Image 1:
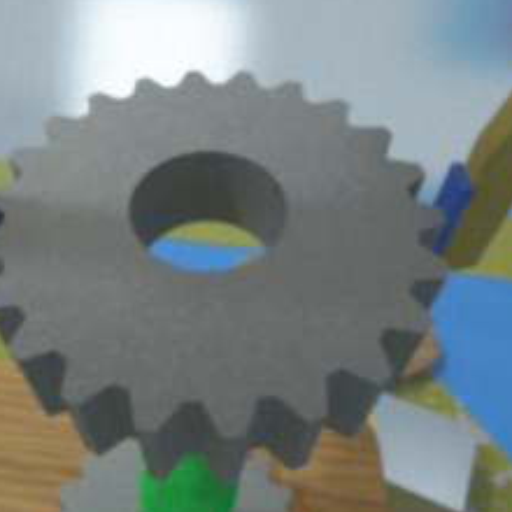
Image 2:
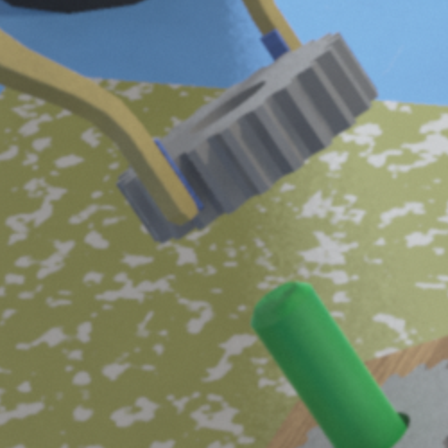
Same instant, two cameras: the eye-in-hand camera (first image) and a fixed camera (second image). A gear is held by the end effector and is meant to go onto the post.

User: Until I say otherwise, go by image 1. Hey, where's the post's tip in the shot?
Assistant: (189, 476)
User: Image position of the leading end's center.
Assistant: (207, 274)
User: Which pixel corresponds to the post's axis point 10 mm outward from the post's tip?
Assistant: (195, 446)
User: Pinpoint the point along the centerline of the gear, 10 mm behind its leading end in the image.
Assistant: (208, 222)
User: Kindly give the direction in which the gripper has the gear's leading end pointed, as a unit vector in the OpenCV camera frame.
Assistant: [0.03, 0.65, 0.76]
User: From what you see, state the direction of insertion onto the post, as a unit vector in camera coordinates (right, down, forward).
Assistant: [-0.07, 0.70, 0.71]
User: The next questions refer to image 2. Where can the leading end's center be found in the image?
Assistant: (266, 165)
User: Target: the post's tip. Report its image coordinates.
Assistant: (275, 297)
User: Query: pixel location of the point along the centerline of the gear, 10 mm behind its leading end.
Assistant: (235, 120)
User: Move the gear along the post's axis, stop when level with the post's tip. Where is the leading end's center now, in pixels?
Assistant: (338, 273)
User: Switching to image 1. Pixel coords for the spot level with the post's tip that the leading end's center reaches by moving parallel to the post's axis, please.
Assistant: (193, 374)
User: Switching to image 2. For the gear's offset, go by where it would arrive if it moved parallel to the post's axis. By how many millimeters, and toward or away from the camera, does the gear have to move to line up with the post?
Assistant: 9 mm away from the camera.
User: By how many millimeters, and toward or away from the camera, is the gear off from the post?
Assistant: 9 mm toward the camera.
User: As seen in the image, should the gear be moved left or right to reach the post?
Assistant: Left
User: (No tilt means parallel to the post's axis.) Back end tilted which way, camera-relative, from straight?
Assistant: Away from the camera.
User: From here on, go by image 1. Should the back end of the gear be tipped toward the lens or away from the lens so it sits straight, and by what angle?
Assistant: Away from the lens, 4.7°
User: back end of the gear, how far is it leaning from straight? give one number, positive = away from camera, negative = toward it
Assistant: -4.7°
